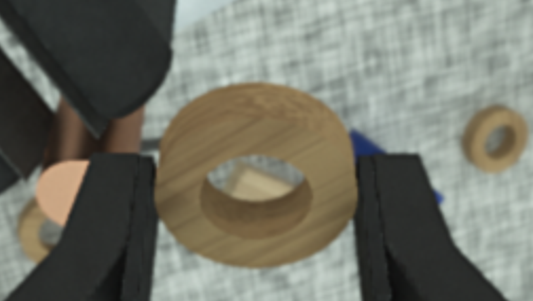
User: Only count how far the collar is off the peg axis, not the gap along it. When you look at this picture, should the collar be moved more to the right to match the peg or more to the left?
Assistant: left
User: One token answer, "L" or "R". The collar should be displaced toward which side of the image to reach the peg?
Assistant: L
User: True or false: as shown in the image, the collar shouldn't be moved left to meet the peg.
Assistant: False
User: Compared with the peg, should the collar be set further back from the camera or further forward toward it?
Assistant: Further back
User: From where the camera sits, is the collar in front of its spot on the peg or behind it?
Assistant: in front
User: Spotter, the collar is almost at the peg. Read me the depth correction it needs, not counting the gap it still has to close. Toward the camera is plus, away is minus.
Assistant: -11.5 mm
